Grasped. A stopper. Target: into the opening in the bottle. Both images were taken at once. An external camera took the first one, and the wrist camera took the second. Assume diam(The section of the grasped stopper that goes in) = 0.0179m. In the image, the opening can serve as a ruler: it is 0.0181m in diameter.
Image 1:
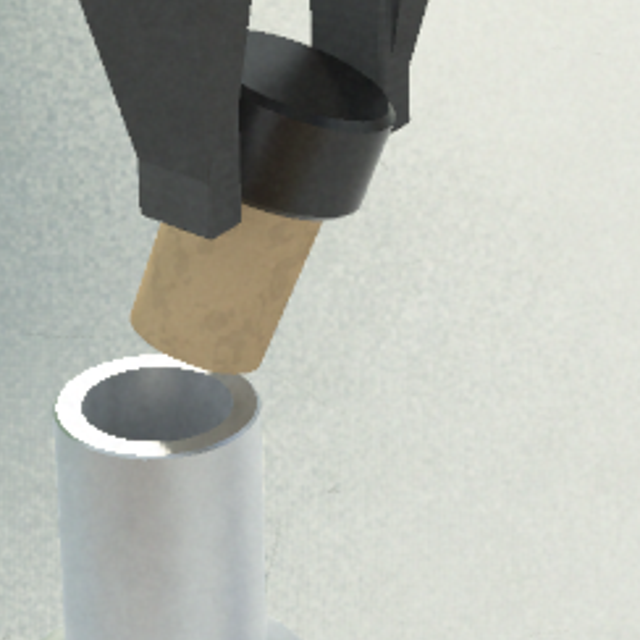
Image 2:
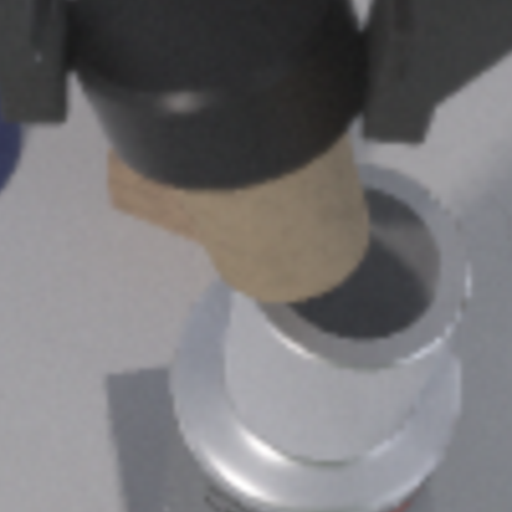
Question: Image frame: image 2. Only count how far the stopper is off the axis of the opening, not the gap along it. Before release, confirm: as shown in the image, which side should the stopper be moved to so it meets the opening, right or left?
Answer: Right
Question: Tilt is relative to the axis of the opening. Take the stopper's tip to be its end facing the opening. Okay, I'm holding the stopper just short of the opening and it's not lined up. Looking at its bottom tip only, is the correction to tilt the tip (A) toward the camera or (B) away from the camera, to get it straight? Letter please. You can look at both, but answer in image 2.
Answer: B
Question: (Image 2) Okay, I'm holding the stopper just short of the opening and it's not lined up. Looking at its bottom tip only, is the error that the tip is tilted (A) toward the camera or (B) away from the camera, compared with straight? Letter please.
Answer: A
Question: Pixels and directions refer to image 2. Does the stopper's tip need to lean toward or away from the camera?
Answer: It needs to lean away from the camera.
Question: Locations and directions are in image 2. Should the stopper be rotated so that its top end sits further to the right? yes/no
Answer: yes
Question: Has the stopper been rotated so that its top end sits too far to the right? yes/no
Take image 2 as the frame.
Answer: no
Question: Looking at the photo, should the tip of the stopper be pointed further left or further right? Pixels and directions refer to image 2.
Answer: It should be pointed further left.
